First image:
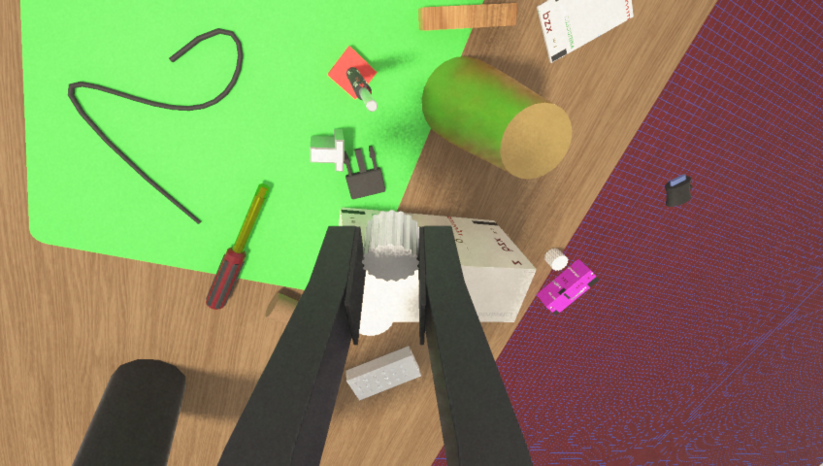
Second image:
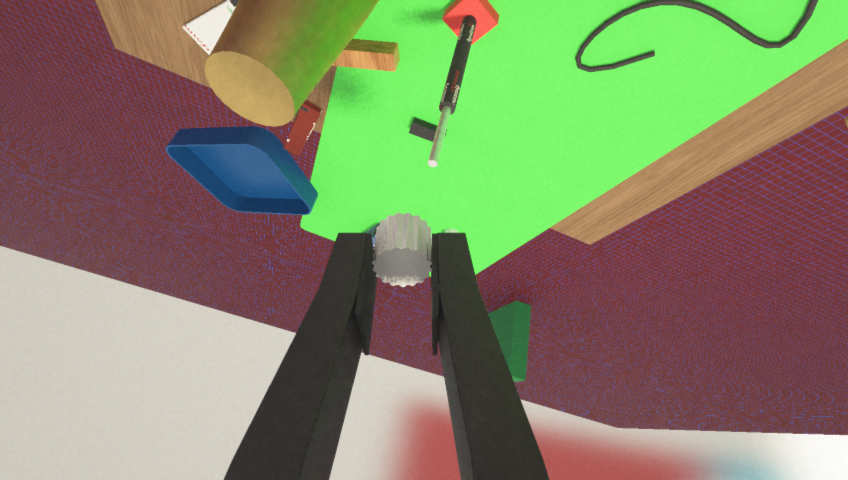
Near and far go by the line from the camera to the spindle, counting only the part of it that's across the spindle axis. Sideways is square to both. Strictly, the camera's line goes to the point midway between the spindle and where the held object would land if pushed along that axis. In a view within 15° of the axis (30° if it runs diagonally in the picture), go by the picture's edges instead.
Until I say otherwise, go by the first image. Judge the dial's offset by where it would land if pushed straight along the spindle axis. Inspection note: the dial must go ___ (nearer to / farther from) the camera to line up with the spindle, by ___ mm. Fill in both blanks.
Nearer to, 31 mm

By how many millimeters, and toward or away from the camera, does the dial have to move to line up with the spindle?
31 mm toward the camera.

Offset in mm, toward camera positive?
-31 mm

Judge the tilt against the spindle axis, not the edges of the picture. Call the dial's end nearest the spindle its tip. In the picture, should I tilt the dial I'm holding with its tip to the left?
Yes

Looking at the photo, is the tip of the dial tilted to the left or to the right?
To the right.

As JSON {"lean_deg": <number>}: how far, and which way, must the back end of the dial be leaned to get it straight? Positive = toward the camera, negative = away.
{"lean_deg": 11}

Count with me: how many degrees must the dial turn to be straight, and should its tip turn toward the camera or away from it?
11 degrees, away from the camera.
